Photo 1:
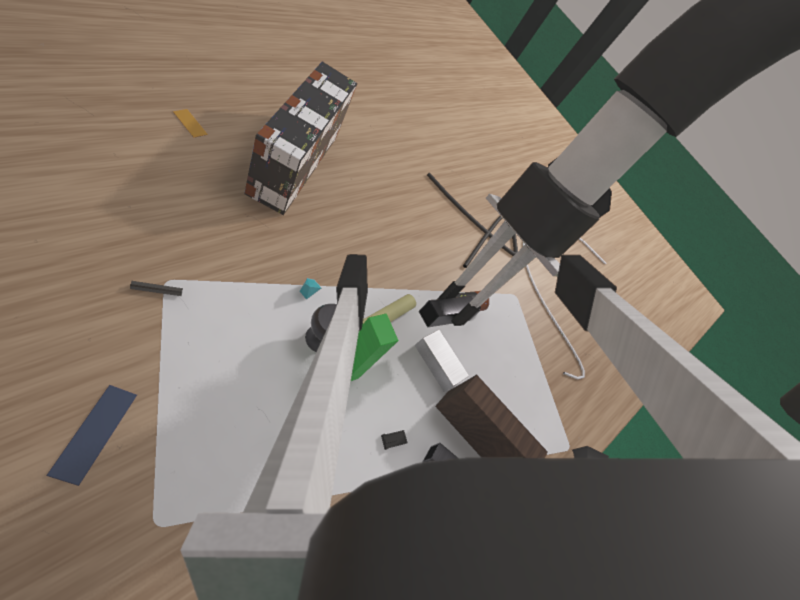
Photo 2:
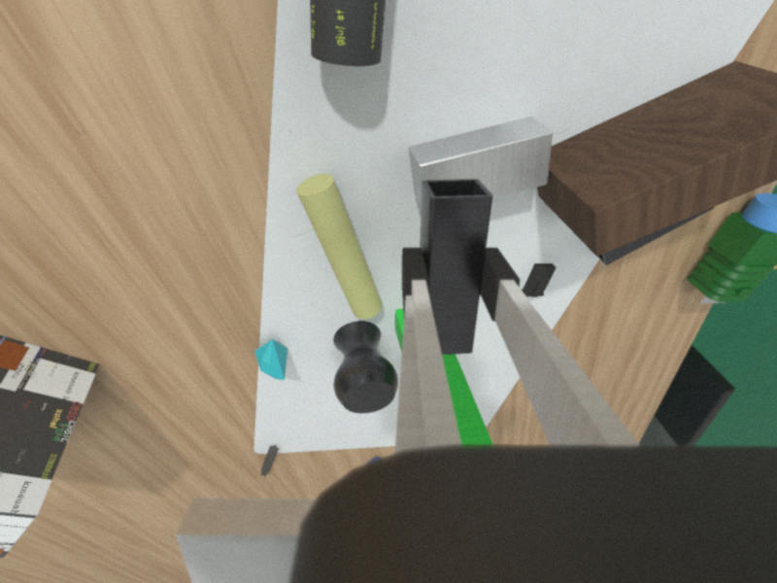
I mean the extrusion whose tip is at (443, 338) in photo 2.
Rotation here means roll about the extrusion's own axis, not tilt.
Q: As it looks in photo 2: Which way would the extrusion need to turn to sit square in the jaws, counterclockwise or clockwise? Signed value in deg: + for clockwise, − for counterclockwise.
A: +4
